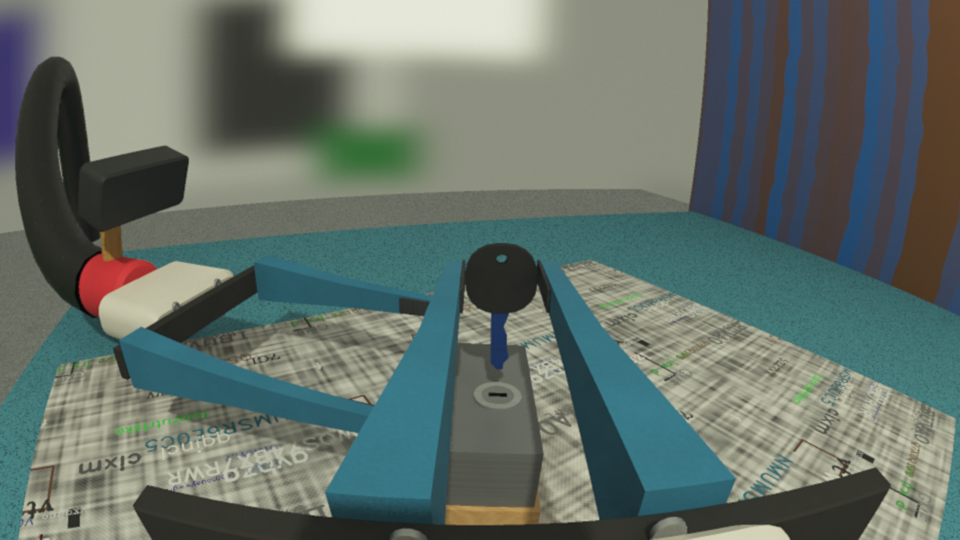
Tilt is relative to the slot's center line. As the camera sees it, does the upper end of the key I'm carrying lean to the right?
No
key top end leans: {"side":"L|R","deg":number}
{"side":"L","deg":3.0}
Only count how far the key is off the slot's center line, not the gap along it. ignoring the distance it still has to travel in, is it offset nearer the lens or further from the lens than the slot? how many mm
further from the lens, 2.4 mm
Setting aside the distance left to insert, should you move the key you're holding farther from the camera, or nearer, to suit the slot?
Nearer
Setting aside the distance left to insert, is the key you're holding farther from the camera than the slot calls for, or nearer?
Farther
